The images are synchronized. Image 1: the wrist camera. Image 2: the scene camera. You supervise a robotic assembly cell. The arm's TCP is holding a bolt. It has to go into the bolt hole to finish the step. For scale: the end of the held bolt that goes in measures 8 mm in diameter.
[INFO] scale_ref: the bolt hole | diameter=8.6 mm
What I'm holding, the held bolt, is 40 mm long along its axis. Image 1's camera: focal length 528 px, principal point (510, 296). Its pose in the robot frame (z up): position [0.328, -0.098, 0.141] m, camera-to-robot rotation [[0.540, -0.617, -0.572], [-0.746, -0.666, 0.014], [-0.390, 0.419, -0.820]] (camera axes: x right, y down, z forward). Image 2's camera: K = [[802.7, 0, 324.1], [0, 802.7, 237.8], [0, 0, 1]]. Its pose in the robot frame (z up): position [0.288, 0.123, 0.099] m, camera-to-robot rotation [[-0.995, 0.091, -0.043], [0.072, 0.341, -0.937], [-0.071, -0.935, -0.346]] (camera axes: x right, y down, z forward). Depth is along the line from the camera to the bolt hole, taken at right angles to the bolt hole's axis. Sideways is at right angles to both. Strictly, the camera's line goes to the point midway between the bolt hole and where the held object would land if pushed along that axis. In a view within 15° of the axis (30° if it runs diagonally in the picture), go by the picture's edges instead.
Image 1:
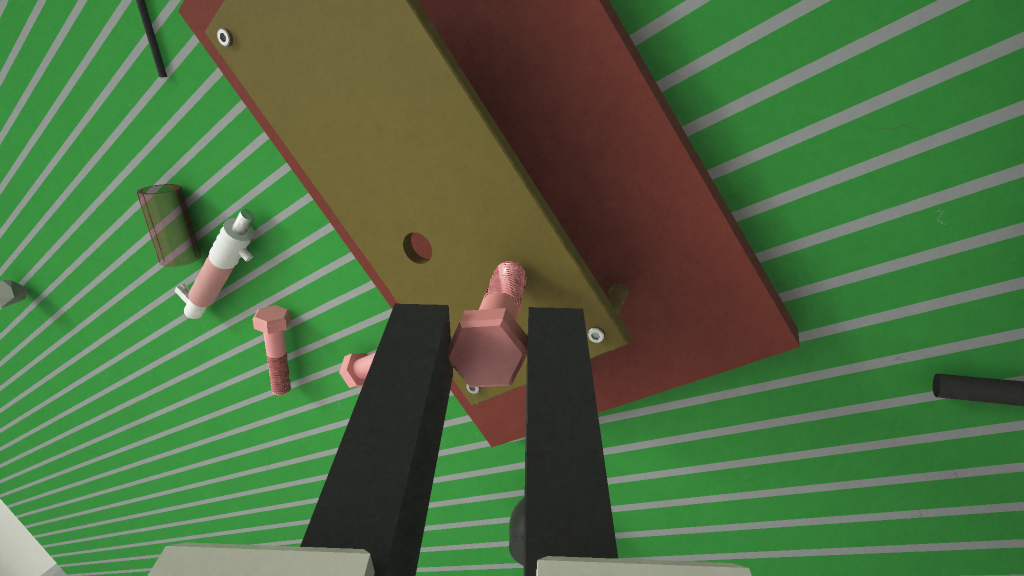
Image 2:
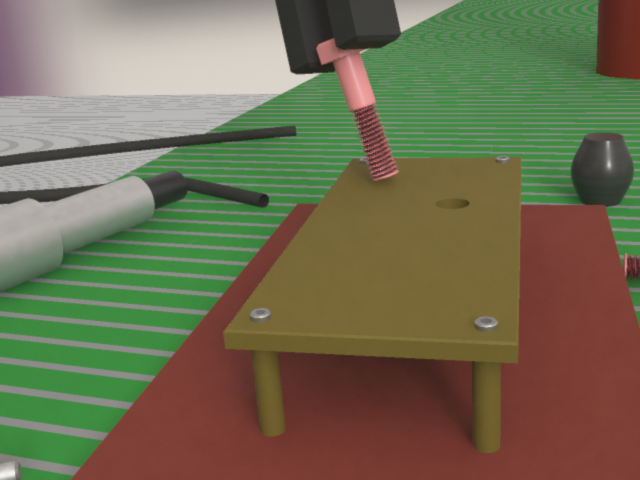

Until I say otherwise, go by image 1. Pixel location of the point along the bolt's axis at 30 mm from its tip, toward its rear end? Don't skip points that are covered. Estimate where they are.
(493, 330)
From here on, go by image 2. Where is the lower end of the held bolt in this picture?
(385, 176)
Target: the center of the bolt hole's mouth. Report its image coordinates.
(452, 203)
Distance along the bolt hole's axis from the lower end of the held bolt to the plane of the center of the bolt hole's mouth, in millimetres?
2.1 mm
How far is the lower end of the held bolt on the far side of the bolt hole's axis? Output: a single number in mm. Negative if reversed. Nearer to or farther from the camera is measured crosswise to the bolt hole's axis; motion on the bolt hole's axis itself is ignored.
20.1
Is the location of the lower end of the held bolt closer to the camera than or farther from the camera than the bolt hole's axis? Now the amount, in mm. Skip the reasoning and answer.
farther, 20.1 mm
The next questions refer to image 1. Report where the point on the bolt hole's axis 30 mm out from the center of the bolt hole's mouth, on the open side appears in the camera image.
(340, 298)
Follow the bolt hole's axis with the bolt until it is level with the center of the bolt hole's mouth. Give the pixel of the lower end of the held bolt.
(513, 273)
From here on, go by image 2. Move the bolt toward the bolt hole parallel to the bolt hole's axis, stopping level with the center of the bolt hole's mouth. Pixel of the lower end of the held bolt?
(386, 183)
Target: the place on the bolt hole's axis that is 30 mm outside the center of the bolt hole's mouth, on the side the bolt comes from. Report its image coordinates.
(450, 85)
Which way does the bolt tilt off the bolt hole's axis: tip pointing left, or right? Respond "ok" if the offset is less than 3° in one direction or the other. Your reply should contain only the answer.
right
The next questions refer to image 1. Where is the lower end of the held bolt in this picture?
(510, 276)
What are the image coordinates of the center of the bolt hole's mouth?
(417, 248)
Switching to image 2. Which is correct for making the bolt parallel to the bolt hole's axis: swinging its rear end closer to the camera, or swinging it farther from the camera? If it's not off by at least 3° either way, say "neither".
closer
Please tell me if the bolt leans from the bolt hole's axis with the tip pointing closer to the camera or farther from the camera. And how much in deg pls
closer, 8.2°
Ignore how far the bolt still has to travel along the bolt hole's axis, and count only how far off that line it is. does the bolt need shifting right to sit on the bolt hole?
yes
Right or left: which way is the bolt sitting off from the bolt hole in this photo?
left
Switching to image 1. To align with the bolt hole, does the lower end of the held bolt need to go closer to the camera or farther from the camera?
farther
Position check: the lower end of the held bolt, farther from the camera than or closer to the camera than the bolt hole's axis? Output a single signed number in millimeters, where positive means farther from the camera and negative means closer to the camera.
-18.3
